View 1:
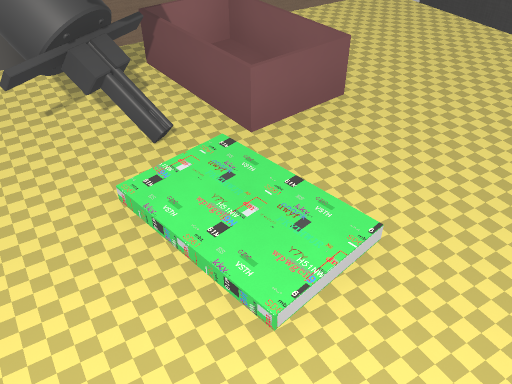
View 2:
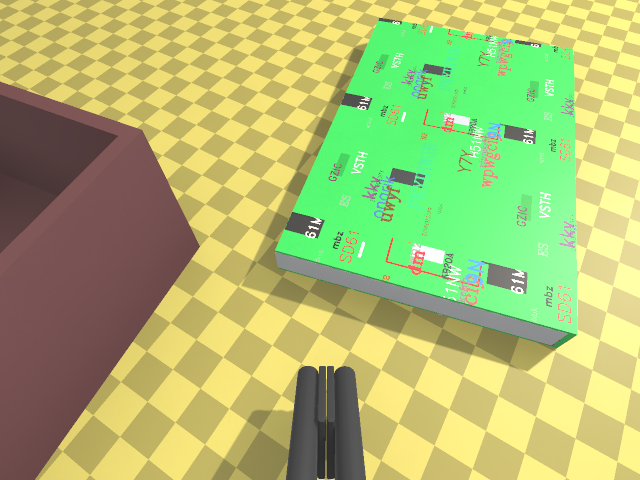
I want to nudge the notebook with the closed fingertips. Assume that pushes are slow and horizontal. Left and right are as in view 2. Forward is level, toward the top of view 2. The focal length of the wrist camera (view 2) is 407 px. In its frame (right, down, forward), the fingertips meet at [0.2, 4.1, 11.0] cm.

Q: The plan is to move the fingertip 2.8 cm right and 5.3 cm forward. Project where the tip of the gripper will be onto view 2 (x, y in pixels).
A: [408, 228]

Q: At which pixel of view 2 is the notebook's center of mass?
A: [446, 143]

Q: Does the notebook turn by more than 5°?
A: No.
